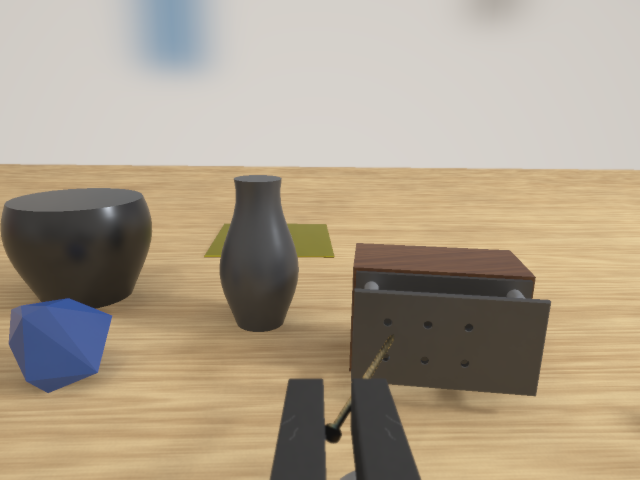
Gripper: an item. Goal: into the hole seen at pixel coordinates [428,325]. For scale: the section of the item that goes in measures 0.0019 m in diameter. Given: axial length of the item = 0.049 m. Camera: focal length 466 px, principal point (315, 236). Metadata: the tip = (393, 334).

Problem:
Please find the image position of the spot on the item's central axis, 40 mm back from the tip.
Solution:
(346, 410)
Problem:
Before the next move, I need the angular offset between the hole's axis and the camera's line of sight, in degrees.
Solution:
26.5 deg
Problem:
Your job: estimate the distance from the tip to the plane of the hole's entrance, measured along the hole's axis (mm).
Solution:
8.4 mm
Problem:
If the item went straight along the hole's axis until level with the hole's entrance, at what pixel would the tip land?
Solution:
(392, 322)
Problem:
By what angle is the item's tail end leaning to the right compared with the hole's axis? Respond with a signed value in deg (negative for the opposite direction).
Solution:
-17.0
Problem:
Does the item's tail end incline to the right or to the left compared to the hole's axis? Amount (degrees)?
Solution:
left, 17.0 deg
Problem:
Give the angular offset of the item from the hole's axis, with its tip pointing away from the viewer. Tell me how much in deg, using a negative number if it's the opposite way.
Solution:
3.9
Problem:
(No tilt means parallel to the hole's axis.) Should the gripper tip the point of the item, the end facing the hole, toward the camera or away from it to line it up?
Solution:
Toward the camera
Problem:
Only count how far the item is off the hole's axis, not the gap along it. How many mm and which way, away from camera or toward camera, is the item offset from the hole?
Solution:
2.6 mm toward the camera.
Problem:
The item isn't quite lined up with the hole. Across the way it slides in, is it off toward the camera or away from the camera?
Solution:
toward
